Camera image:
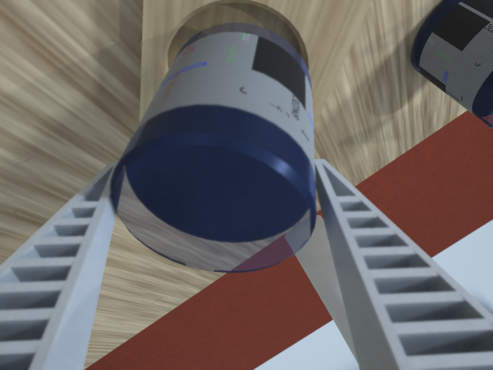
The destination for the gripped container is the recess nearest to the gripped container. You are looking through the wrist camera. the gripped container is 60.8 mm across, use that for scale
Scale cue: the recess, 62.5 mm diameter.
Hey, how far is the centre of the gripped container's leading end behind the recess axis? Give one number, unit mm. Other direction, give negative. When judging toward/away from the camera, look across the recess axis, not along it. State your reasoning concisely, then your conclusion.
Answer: Leading end at (240, 92), recess at (235, 77)
Gap along the axis ≈ 11.0 mm
Pushed straight in, it lands at (239, 79)
Its miss has a component of 2.6 px away from the viewer
Scale that way ≈ 2.01 px/mm
Offset = 2.6 / 2.01 = 1.3 mm
So: 1.3
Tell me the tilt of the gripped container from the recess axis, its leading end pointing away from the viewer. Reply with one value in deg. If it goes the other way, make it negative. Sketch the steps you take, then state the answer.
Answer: Leading end at (240, 92)
50 mm back along its center line: (222, 171)
If it were straight, that would be at (248, 172)
The difference has a component of 2.1 px toward the viewer
At about 2.16 px/mm, that's 2.1 / 2.16 = 1.0 mm
Its tail end leans asin(1.0 / 50) = 1° that way, so its leading end points away from the viewer
So: 1
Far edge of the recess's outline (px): (240, 132)
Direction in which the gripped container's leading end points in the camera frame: [0.11, -0.71, 0.70]
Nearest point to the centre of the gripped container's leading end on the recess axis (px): (236, 90)
